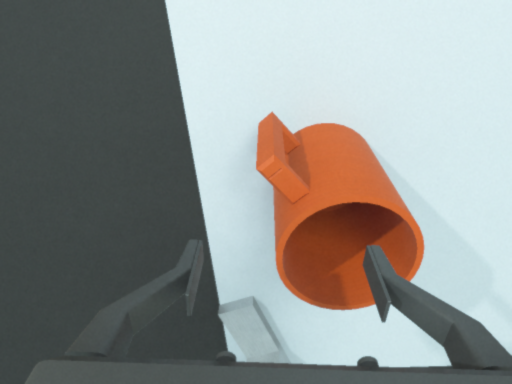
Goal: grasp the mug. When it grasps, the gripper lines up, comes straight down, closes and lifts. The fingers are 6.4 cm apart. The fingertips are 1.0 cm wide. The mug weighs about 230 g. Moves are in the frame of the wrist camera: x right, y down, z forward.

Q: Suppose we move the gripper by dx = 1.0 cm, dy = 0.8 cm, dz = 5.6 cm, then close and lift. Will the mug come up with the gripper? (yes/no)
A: yes
